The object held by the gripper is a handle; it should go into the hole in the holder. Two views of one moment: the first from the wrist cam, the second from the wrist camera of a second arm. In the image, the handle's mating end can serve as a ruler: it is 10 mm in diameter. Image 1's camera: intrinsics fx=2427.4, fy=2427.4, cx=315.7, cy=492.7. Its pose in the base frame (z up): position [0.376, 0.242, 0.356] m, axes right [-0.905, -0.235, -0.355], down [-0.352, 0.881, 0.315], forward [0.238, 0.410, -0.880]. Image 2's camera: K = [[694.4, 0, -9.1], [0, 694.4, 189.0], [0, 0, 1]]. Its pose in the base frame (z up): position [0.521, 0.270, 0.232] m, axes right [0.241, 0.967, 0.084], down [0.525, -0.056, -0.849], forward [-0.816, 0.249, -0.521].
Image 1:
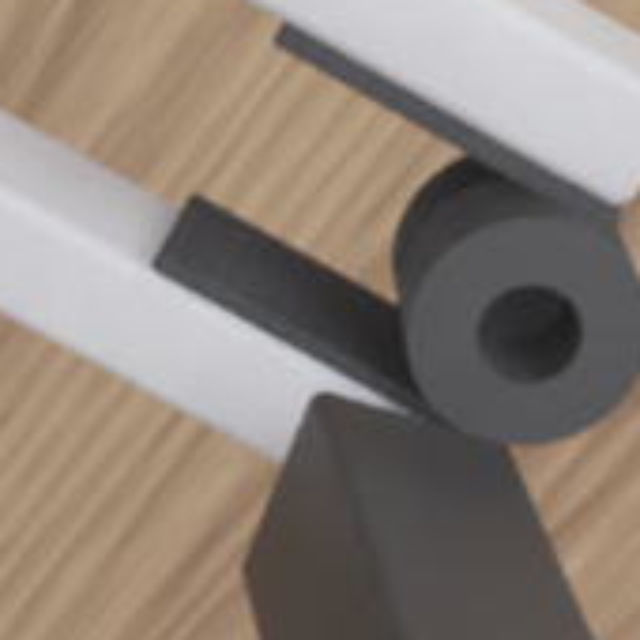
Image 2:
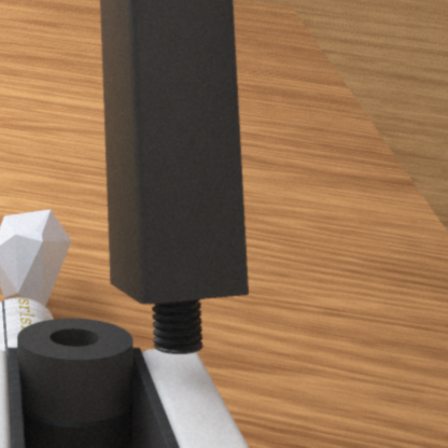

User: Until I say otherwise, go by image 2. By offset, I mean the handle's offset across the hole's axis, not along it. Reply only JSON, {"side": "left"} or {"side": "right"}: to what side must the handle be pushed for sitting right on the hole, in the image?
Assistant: {"side": "left"}
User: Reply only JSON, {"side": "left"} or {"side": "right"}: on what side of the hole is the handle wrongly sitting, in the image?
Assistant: {"side": "right"}
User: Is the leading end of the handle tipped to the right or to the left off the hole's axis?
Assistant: Right
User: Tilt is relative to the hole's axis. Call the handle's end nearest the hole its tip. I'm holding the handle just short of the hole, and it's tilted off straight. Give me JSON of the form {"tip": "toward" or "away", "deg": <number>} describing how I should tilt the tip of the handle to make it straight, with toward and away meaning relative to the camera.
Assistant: {"tip": "away", "deg": 4.0}
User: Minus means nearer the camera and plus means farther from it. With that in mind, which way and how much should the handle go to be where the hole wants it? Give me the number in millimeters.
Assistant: +4.8 mm
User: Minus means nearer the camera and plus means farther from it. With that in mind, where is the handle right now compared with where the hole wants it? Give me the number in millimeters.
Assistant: -4.8 mm
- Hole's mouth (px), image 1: (529, 334)
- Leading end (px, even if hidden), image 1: (358, 462)
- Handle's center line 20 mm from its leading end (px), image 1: (389, 549)
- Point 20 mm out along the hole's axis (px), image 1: (555, 414)
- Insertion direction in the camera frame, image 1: [-0.04, -0.43, 0.90]
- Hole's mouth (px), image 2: (74, 337)
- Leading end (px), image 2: (178, 347)
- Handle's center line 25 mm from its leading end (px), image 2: (172, 224)
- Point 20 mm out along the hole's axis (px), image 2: (74, 246)
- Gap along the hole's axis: 0.8 mm
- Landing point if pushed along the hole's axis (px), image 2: (178, 350)
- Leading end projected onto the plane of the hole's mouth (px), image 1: (358, 459)
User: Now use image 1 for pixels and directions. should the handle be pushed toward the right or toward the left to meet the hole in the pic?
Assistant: toward the right
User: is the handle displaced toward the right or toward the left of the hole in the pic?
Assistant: toward the left
